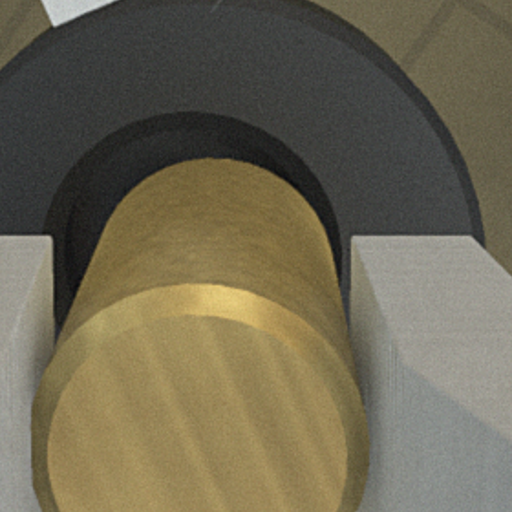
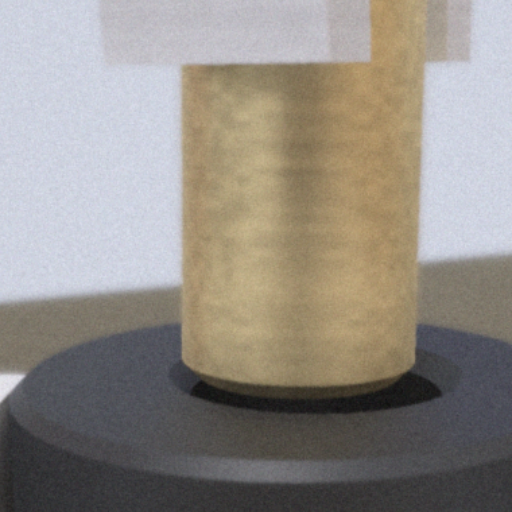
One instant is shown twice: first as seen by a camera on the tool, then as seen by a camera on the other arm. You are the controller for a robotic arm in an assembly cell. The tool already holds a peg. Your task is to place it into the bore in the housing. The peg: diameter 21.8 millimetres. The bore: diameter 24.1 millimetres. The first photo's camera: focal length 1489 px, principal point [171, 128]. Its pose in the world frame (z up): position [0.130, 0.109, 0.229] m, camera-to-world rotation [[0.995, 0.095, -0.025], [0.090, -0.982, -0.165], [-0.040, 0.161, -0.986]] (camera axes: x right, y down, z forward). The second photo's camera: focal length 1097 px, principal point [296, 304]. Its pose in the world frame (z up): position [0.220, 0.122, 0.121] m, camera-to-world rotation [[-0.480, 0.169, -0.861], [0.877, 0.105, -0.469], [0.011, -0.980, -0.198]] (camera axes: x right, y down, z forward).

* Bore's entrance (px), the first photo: [190, 260]
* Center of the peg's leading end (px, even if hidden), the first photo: [214, 271]
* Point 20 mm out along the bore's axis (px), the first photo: [184, 325]
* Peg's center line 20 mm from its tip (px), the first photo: [208, 336]
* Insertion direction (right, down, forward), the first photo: [0.04, -0.17, 0.98]
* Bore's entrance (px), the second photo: [315, 370]
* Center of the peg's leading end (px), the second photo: [298, 372]
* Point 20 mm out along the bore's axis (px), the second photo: [316, 160]
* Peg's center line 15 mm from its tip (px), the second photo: [300, 213]
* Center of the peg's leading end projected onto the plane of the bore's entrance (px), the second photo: [298, 375]
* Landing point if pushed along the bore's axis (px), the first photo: [214, 270]
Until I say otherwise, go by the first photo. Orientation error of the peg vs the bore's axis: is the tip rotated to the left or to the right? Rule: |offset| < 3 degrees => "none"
none
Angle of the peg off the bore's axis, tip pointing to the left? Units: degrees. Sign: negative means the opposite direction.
-1
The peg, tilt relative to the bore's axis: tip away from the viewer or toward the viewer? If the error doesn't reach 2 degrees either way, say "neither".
neither
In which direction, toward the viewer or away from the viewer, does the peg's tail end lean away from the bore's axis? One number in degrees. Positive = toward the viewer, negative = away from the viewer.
0
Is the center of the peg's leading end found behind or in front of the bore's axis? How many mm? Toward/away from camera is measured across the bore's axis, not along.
1 mm behind
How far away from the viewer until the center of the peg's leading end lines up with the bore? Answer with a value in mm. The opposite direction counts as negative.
-1
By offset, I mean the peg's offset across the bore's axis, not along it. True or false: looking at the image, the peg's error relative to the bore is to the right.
True
